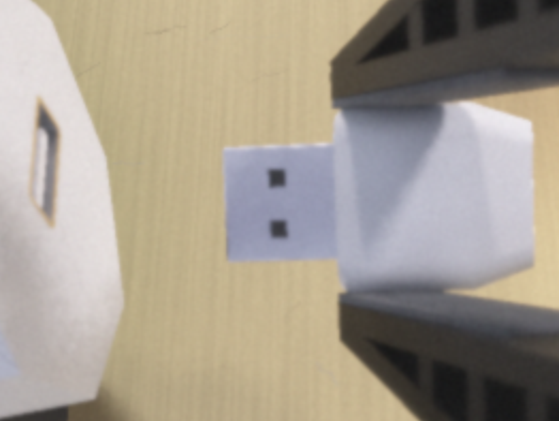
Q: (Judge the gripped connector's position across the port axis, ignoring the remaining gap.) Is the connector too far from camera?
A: Yes

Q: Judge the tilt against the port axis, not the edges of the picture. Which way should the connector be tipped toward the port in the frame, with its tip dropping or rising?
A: dropping

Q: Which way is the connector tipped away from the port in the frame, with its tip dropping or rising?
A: rising

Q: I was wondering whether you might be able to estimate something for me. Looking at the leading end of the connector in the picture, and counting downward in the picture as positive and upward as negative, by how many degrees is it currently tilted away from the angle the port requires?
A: -10°

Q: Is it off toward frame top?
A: No

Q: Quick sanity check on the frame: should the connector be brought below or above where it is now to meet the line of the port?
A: Above

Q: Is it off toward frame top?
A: No
